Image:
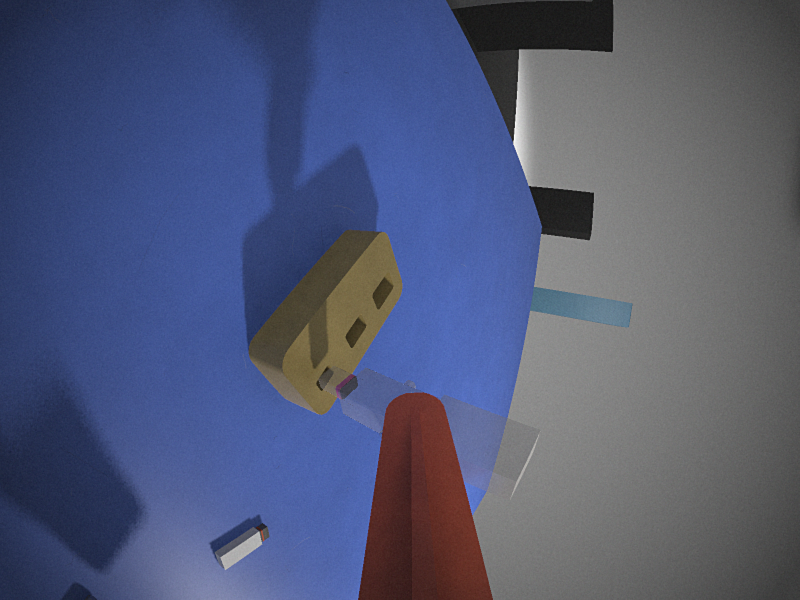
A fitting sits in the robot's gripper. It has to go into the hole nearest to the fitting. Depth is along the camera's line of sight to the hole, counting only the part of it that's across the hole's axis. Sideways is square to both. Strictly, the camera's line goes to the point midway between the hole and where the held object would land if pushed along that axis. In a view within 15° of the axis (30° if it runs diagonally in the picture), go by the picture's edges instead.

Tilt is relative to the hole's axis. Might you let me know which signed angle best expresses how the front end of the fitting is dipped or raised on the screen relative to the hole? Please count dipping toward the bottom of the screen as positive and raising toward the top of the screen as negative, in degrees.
-6°
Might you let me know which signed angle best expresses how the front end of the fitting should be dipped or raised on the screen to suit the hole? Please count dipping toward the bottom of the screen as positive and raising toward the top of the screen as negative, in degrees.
+6°
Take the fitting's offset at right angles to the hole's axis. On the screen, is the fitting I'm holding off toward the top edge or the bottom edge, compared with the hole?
top
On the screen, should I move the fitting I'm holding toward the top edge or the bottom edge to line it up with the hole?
bottom
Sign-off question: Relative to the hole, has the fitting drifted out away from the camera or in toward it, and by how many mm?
In toward the camera, 5 mm
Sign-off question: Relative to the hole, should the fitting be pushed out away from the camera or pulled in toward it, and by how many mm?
Out away from the camera, 5 mm
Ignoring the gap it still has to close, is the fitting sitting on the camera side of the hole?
Yes
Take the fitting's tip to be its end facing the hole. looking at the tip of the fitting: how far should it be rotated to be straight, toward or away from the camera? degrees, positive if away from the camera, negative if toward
-2°
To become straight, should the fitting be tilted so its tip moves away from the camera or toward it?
It should be tilted so its tip moves toward the camera.
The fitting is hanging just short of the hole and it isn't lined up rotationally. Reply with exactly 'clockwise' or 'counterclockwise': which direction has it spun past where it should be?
clockwise
